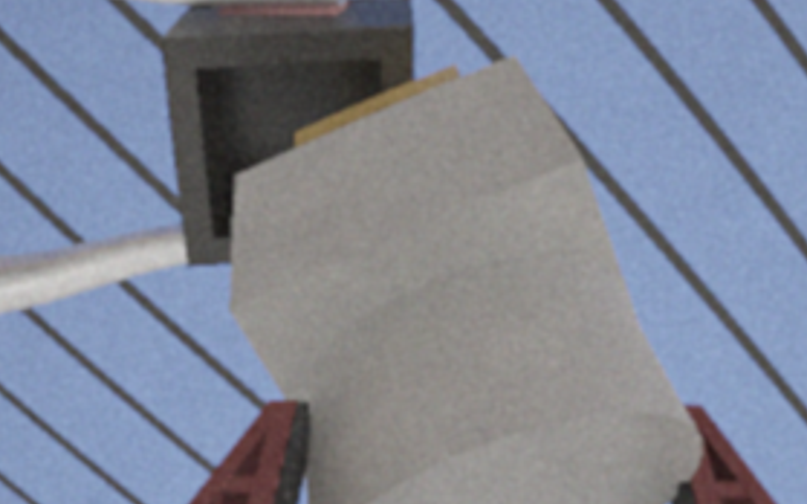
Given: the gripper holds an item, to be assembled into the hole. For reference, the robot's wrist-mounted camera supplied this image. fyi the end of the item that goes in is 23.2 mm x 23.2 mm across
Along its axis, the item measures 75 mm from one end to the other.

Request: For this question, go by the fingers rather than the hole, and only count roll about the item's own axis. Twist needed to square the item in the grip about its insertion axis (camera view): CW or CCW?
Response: CW

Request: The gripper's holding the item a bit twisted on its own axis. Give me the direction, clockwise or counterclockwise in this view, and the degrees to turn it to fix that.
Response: Clockwise, 20.9°

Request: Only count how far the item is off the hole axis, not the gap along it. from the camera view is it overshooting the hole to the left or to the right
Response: to the right

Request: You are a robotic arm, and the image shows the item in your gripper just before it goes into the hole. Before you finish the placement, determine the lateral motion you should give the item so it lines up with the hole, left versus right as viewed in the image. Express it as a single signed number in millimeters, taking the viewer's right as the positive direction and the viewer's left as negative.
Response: -15.6 mm

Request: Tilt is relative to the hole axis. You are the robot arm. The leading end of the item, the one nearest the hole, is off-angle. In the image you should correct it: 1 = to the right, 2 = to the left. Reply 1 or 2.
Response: 1

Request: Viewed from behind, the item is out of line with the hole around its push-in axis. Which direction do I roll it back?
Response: Clockwise

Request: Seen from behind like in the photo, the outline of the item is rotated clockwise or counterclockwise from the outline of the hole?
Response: counterclockwise

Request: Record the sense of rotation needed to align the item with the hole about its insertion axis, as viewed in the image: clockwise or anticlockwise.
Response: clockwise

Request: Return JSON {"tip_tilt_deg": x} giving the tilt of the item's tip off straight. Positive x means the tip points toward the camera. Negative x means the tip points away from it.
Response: {"tip_tilt_deg": 3.4}
